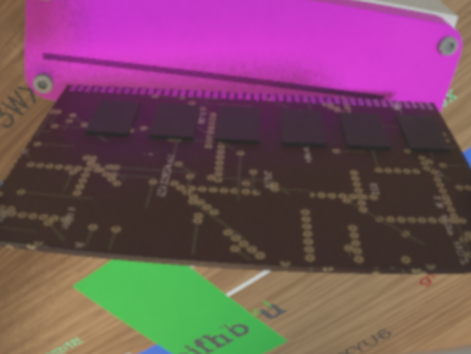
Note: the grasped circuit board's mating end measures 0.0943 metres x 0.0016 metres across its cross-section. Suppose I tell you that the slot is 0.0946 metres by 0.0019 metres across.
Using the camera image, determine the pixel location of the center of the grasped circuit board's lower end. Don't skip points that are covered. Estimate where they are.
[251, 95]
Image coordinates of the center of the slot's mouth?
[218, 76]
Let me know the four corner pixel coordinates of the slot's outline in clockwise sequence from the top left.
[50, 53], [378, 94], [376, 100], [50, 60]
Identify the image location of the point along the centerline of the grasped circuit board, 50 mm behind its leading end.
[249, 222]
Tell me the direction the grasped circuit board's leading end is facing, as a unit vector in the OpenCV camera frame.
[0.11, -0.45, 0.88]
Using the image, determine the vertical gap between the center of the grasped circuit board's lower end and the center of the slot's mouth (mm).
11 mm
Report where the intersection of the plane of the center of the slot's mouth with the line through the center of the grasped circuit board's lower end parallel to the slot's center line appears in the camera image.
[247, 75]
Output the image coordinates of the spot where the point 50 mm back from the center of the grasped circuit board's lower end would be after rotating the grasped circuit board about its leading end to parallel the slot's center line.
[275, 228]
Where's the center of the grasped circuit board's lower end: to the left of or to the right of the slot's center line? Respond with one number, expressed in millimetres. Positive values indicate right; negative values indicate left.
8
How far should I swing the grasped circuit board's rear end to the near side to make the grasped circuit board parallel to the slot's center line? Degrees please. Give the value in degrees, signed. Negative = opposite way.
-2.3
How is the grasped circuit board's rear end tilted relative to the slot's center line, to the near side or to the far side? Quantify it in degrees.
Near side, 2.3°
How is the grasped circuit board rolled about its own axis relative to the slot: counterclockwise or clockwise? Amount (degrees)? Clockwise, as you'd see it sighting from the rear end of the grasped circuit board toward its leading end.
Counterclockwise, 7.4°
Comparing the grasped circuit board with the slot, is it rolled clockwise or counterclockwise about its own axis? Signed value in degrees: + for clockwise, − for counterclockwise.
-7.4
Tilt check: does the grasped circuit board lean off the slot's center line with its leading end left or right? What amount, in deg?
Right, 5.1°
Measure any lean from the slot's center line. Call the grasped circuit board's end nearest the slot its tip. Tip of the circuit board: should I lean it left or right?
Left.
